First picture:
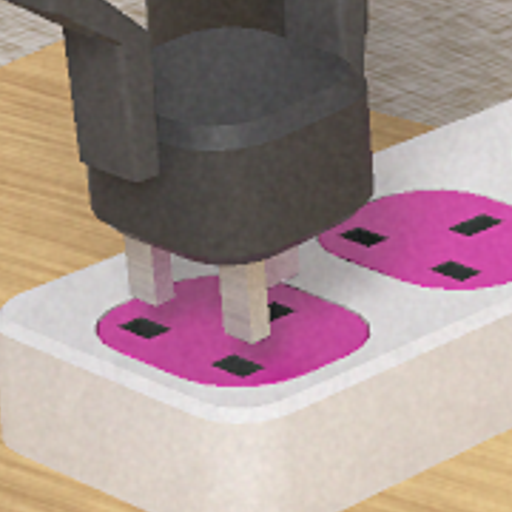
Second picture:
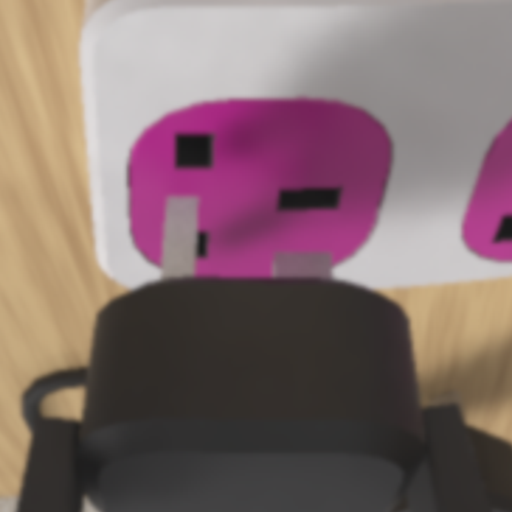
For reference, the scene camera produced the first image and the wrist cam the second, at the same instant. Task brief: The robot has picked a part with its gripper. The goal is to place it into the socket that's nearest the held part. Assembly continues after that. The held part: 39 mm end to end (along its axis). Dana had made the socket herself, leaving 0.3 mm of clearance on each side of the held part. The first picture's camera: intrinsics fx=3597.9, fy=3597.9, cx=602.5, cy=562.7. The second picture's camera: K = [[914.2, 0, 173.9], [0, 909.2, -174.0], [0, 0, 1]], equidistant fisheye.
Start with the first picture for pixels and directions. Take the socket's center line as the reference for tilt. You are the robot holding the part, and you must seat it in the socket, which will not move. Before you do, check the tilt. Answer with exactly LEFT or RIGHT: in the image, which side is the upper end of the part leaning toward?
LEFT

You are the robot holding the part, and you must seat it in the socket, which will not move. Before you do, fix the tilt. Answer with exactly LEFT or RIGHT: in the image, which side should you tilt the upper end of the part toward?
RIGHT

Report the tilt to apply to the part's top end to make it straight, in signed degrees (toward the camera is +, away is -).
-2°

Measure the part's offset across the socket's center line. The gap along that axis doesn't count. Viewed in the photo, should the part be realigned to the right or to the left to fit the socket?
Left

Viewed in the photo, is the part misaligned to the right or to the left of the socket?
Right

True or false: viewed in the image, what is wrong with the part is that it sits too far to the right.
True

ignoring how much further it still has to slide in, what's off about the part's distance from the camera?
it's too close

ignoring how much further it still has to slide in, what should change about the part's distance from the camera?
make it farther

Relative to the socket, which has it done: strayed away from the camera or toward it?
toward
